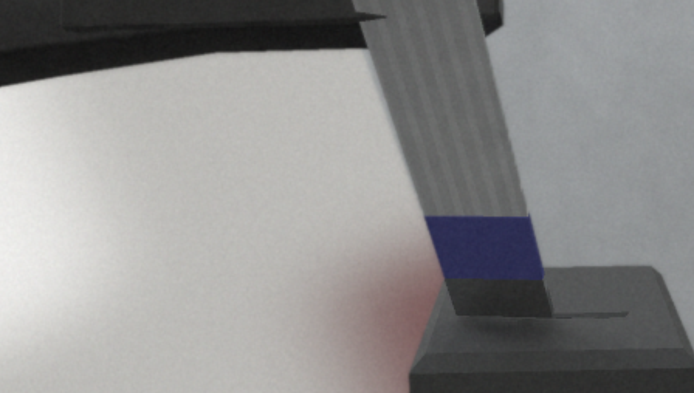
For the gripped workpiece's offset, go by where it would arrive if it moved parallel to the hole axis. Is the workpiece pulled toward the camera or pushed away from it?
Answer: pulled

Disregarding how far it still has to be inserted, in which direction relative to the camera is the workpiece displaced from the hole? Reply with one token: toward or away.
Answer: toward

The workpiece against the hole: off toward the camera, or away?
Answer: toward the camera

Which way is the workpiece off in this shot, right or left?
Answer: It's off to the left.

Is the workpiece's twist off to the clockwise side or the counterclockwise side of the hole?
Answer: clockwise

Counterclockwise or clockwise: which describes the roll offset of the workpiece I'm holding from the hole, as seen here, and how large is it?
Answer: Clockwise, 14°.

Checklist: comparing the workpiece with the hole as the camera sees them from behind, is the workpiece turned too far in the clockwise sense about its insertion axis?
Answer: Yes

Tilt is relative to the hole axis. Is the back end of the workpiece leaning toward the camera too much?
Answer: Yes

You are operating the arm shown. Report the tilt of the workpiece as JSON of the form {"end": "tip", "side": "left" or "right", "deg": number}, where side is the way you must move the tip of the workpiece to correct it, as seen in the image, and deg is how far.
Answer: {"end": "tip", "side": "left", "deg": 9}

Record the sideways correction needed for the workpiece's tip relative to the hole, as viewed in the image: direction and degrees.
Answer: Left, 9°
